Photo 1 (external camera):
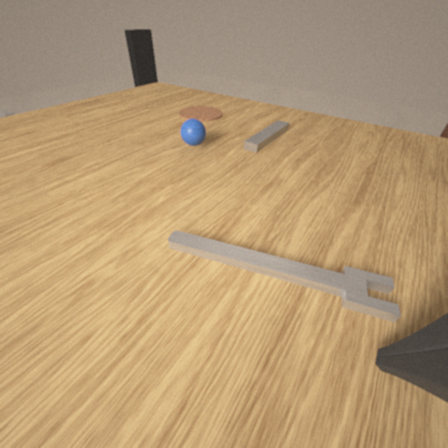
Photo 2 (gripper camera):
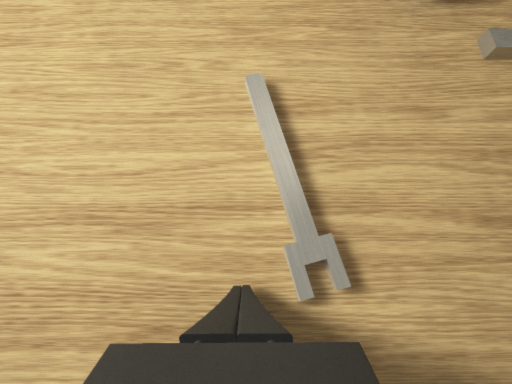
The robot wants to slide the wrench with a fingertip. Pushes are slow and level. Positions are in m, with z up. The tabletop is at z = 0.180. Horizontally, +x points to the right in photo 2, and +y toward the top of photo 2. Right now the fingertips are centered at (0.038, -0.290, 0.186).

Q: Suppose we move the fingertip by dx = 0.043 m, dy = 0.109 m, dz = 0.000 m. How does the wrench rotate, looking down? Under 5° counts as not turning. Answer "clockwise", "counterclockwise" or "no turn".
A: no turn

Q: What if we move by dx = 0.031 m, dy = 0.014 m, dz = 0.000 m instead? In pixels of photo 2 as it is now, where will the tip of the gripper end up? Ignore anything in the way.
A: (284, 267)
